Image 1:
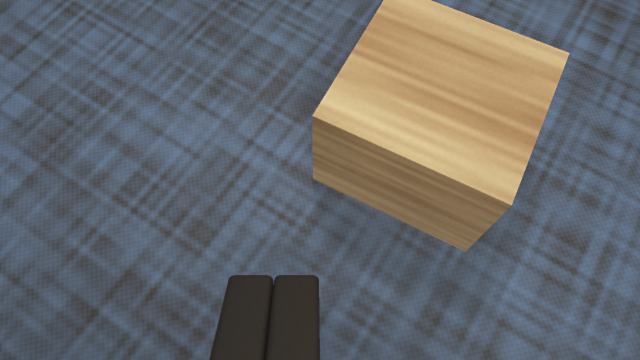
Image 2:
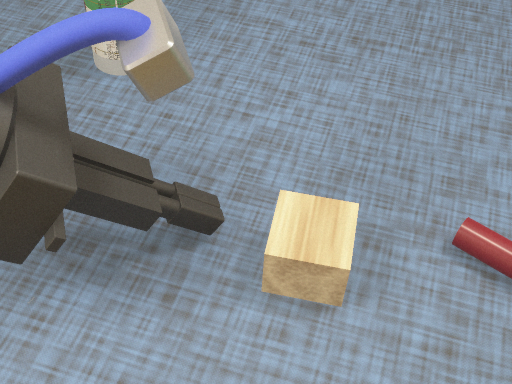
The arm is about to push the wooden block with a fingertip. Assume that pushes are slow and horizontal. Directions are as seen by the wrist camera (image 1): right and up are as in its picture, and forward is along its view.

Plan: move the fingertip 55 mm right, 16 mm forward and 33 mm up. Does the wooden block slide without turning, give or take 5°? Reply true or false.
false

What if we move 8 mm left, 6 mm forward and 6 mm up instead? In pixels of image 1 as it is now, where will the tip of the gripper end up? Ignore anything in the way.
(246, 270)

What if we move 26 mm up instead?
(274, 197)
